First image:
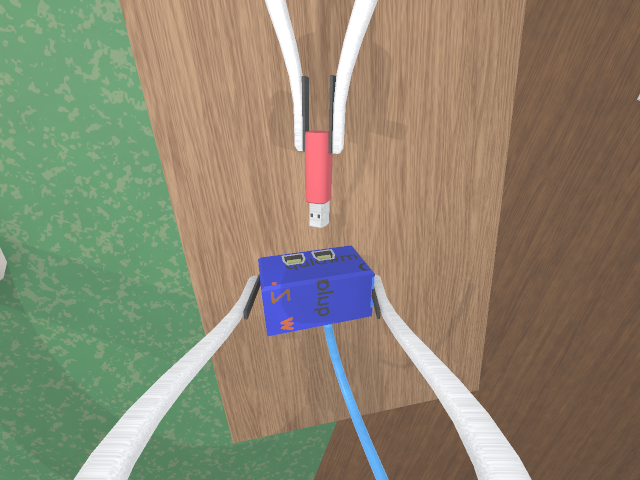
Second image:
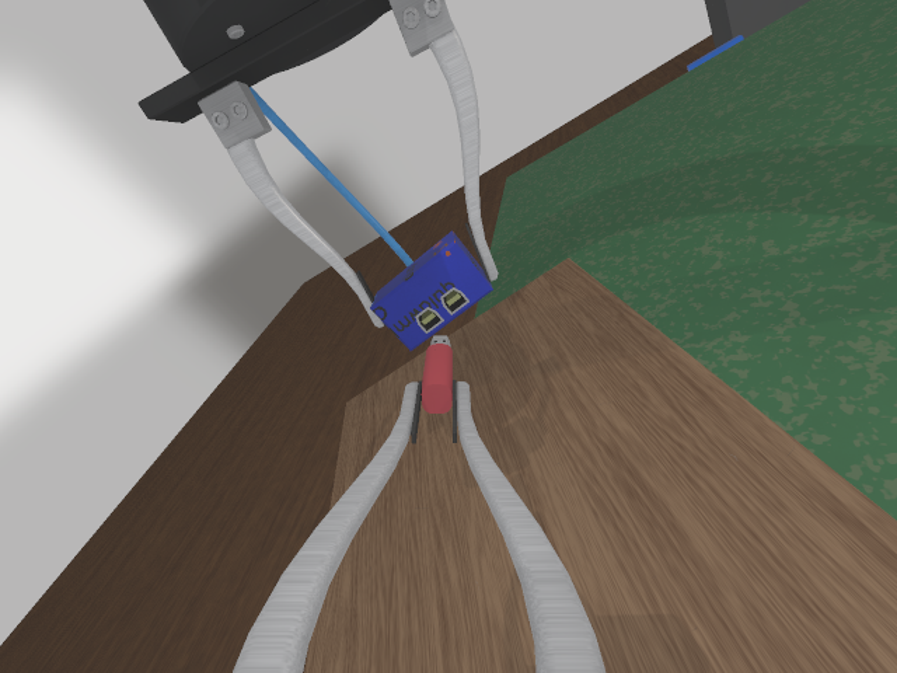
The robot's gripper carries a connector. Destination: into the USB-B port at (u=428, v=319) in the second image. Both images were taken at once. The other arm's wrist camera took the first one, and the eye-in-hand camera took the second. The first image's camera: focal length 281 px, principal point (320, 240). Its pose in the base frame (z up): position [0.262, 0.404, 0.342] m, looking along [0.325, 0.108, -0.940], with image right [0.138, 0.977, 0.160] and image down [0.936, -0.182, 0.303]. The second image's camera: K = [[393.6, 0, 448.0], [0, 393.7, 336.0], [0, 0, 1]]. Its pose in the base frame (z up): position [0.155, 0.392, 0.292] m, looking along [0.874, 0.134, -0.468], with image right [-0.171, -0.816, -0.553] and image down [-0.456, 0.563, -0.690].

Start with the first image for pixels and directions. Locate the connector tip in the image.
(318, 224)

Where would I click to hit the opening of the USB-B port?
(323, 255)

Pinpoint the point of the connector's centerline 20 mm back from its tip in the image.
(318, 182)

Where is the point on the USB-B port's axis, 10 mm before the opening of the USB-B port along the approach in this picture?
(323, 235)

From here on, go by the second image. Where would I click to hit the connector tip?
(440, 343)

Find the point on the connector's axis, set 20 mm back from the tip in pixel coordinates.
(439, 367)

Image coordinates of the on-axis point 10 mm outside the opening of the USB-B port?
(428, 328)

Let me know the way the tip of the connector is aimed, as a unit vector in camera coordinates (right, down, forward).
[0.01, -0.43, 0.90]

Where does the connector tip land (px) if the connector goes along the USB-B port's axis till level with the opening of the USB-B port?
(440, 331)

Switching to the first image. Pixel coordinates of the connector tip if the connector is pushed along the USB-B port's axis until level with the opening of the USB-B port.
(318, 248)

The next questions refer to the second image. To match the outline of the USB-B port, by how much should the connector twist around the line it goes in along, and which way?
Anticlockwise, 37°.

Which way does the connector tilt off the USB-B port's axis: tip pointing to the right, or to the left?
Right

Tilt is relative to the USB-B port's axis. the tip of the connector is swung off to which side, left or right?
right

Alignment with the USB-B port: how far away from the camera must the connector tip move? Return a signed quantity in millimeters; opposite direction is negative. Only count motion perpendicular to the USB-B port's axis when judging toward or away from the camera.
-5

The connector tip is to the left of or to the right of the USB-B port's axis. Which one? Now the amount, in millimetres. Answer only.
5 mm right

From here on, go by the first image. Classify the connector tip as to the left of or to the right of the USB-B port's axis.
Left

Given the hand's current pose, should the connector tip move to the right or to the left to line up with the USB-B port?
Right

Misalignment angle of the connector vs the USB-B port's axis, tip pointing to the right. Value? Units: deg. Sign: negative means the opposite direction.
-2
